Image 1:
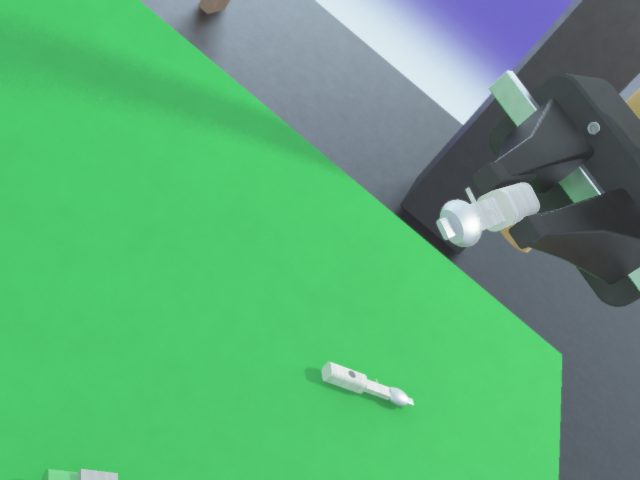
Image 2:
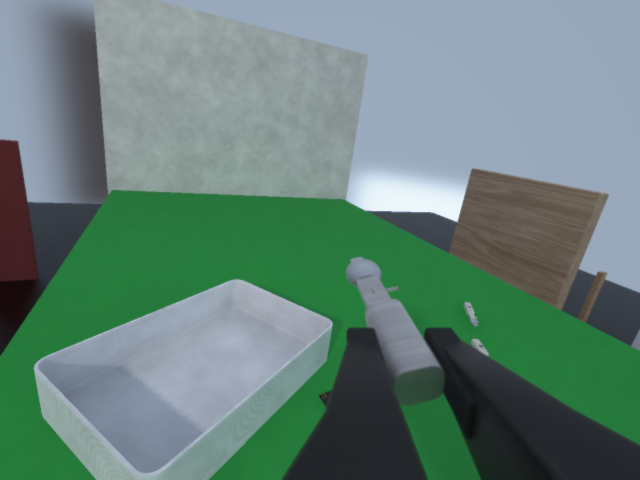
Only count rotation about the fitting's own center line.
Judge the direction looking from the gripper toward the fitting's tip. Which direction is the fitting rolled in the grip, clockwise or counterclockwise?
Counterclockwise

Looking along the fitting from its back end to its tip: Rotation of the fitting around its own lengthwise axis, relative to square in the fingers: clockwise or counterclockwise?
Counterclockwise

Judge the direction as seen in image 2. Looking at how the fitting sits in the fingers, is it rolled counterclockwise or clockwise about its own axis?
Counterclockwise

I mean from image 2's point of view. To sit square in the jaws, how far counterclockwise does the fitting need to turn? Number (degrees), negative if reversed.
-11
